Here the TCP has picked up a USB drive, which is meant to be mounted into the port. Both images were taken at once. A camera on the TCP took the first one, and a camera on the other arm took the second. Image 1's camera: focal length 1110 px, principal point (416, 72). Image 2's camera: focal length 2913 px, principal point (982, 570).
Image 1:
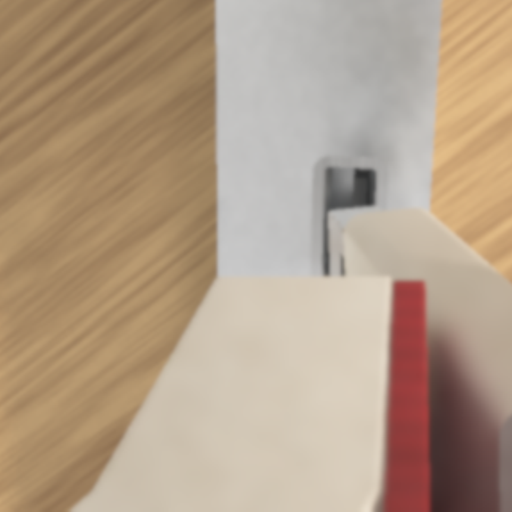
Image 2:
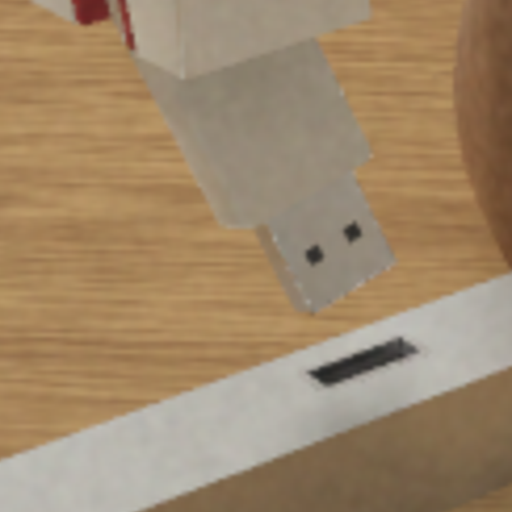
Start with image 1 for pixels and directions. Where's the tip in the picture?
(355, 274)
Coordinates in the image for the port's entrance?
(348, 227)
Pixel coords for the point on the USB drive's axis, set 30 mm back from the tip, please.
(466, 424)
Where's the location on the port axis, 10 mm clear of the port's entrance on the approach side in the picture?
(342, 279)
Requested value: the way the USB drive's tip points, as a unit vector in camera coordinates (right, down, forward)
[-0.28, -0.13, 0.95]
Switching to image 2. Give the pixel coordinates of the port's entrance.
(364, 362)
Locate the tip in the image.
(346, 287)
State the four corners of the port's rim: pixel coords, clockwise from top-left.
(305, 372), (400, 337), (422, 351), (327, 387)
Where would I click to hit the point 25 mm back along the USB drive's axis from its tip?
(245, 86)
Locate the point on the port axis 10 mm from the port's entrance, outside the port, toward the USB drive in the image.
(351, 283)
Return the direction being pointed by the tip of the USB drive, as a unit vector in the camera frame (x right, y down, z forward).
[0.35, 0.83, 0.43]
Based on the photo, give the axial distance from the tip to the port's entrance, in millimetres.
9.1 mm
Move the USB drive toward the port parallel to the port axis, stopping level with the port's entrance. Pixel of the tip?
(358, 359)
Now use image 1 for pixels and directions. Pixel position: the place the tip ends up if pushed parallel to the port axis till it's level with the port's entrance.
(360, 227)
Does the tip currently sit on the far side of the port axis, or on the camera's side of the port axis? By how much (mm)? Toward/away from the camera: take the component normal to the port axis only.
Camera's side, 0.1 mm
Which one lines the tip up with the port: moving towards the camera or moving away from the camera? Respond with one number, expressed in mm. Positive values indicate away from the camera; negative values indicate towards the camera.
0.1
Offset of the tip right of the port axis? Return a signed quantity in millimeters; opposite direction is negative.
1.1
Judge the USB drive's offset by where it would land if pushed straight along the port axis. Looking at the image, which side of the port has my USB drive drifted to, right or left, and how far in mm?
Right, 1.1 mm
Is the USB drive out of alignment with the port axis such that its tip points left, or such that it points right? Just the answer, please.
Left
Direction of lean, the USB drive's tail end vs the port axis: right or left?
Right
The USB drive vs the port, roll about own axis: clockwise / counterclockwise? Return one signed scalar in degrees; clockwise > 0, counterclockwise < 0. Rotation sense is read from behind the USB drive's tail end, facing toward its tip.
-2.9
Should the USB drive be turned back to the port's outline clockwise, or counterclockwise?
clockwise
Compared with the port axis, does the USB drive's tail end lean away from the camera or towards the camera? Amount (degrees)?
Towards, 12.4°
